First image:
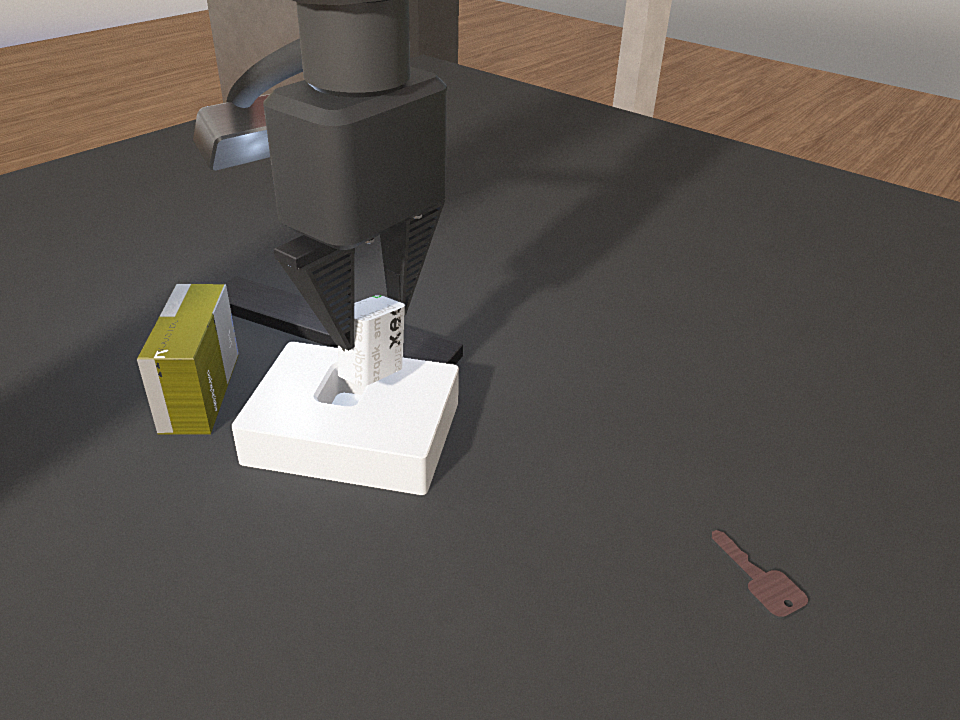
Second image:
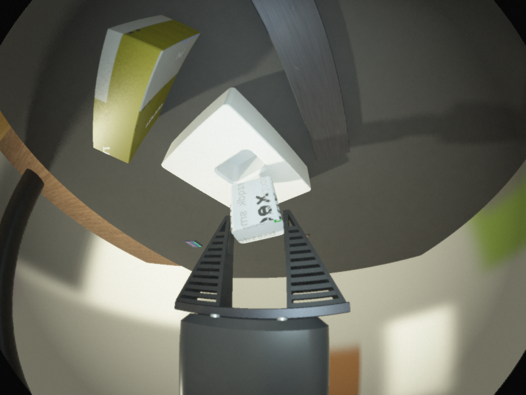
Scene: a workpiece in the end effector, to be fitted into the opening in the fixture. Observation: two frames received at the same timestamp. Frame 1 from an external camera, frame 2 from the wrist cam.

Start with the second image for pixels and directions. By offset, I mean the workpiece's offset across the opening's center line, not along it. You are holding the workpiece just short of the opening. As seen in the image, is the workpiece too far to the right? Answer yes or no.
Yes

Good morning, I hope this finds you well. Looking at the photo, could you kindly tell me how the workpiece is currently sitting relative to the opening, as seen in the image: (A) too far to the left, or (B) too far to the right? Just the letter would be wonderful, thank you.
B

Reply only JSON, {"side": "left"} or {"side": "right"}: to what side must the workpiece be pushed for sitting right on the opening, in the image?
{"side": "left"}

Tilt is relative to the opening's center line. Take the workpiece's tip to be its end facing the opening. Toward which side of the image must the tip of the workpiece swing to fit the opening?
Right

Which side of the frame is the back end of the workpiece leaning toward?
Right

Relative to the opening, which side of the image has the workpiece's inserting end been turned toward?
Left

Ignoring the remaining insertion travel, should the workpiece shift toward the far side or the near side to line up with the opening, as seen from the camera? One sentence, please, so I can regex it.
It should shift toward the near side.

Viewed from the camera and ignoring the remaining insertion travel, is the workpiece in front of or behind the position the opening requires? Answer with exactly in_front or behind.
behind

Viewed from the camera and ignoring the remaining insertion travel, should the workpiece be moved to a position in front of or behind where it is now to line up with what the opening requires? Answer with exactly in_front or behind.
in_front

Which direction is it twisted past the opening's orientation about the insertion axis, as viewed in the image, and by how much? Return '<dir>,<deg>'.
clockwise,26

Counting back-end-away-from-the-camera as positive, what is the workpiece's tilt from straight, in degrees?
-7 degrees
